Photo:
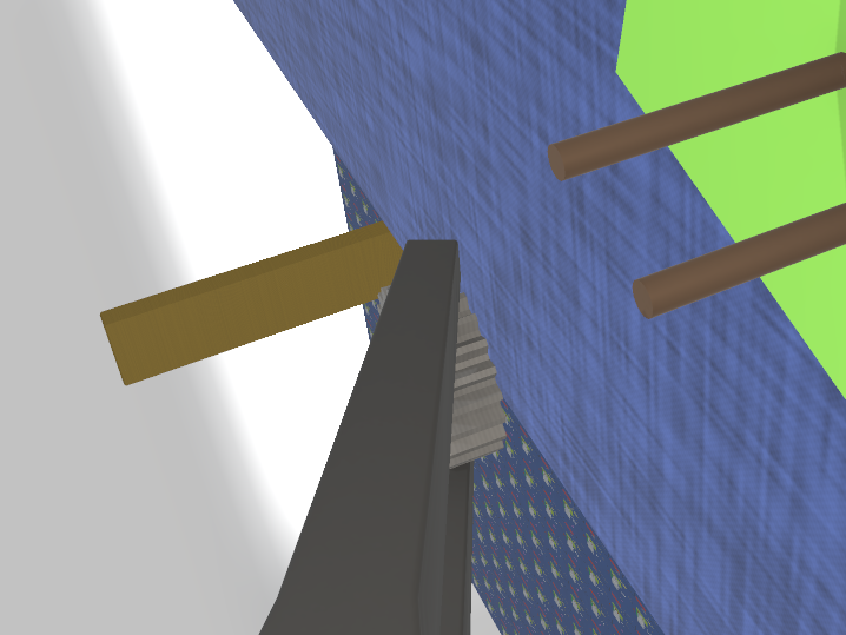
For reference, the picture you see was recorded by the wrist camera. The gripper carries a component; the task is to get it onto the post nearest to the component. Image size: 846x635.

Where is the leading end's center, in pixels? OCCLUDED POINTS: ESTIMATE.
(468, 360)
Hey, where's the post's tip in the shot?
(642, 299)
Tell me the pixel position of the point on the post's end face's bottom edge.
(649, 318)
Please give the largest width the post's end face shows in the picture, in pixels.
41 px
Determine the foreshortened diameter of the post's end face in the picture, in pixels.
15 px
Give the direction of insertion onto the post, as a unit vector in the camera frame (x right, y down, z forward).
[0.88, -0.31, 0.35]
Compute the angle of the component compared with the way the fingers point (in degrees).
63°
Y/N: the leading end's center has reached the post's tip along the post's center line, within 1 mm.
no
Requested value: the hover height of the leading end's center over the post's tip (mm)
25.5 mm
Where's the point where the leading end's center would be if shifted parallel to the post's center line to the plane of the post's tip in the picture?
(653, 290)
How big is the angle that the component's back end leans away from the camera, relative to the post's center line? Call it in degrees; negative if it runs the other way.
0
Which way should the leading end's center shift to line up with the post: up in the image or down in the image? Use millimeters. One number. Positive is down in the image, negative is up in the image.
0.5
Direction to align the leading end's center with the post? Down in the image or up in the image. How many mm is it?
down, 0.5 mm
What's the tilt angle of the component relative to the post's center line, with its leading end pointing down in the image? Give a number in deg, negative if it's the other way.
1
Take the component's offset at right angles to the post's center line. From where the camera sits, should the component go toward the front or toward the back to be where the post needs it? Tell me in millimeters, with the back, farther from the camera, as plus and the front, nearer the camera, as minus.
+4.6 mm
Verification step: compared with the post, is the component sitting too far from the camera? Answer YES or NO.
NO
